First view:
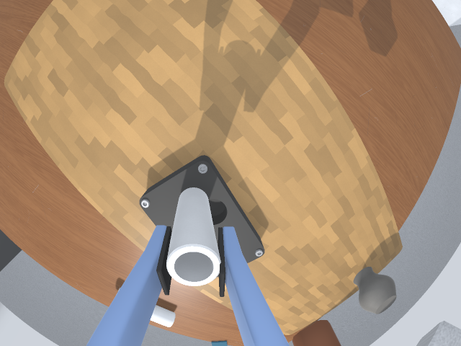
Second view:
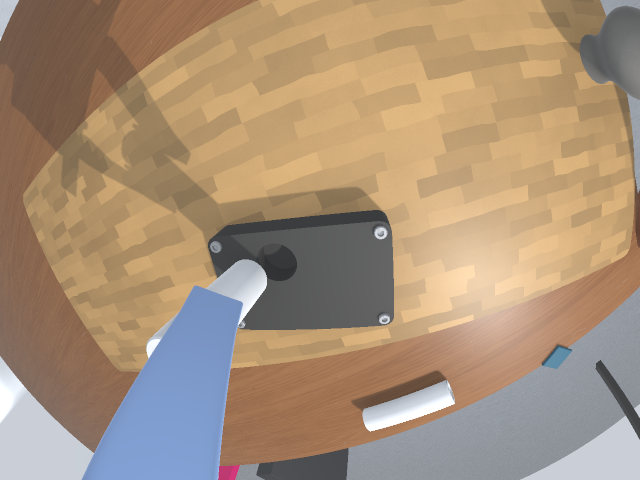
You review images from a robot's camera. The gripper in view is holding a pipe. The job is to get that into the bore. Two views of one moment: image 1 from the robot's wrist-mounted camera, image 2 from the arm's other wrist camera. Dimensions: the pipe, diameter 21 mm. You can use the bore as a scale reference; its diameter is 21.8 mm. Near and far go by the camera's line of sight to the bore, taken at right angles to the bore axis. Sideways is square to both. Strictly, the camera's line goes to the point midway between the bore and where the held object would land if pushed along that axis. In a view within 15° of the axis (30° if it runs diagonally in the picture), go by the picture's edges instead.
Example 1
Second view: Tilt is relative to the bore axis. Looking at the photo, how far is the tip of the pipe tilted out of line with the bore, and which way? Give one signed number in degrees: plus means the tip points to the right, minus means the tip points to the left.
5°
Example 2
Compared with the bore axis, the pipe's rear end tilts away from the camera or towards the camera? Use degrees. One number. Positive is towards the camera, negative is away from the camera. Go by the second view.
4
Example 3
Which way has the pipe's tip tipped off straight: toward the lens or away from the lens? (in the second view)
Away from the lens, by 4°.
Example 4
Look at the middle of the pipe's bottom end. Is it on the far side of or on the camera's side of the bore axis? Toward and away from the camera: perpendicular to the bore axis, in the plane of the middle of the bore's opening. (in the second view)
Far side
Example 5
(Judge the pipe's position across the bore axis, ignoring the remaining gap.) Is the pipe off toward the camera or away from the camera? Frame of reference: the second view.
away from the camera
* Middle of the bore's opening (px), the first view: (212, 212)
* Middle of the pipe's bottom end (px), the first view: (193, 201)
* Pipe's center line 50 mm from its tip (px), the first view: (193, 238)
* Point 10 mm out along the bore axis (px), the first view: (212, 219)
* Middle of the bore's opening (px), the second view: (276, 262)
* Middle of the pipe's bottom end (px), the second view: (248, 278)
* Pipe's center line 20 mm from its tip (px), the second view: (232, 294)
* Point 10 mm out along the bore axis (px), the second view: (271, 272)
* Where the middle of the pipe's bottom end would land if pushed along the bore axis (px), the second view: (251, 274)
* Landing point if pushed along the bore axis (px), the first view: (194, 199)
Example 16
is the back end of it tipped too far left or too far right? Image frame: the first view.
right
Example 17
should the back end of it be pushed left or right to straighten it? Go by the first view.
left
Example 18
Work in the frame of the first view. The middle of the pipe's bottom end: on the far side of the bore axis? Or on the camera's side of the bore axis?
Camera's side
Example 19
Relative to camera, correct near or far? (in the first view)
Far
